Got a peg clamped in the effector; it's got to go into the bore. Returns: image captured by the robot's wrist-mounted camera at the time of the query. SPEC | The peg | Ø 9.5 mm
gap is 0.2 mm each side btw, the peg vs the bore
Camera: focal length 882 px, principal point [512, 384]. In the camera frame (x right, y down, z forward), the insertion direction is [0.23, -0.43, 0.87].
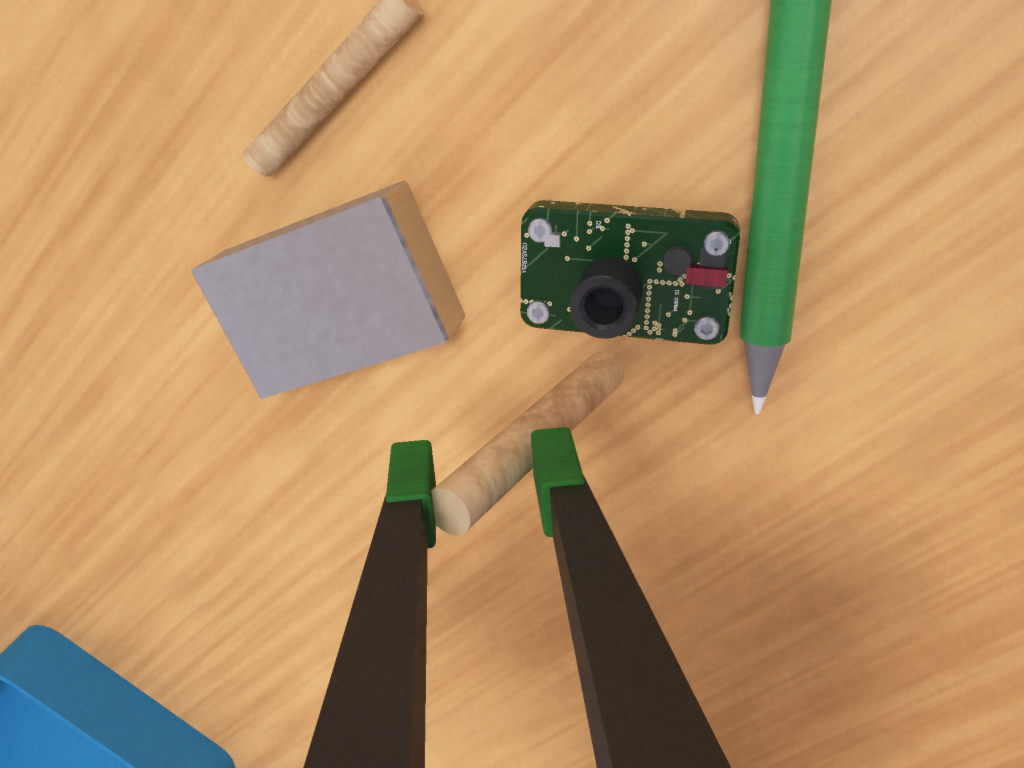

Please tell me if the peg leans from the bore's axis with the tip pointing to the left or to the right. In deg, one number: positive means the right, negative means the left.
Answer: 17
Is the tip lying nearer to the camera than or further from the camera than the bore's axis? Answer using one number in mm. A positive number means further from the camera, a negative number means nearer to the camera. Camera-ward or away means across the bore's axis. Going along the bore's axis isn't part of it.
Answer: 5
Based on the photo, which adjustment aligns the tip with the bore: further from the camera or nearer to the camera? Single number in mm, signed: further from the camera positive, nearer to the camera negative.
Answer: -5
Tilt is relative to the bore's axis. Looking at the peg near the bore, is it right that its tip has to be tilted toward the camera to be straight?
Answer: No
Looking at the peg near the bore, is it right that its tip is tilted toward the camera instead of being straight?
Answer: Yes
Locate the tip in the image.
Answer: [604, 371]
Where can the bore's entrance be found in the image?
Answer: [603, 308]
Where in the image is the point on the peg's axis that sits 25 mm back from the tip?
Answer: [552, 418]
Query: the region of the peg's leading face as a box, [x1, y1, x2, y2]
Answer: [586, 351, 623, 389]
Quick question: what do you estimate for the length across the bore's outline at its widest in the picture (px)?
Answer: 39
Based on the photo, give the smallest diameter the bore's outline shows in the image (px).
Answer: 36
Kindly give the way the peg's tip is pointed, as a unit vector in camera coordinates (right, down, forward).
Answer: [0.52, -0.40, 0.75]
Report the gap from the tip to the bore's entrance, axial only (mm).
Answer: 23
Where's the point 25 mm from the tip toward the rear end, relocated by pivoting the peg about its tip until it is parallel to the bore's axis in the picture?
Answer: [588, 422]
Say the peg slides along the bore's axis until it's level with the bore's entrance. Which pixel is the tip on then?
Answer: [617, 333]
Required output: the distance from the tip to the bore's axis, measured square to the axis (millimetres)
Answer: 7
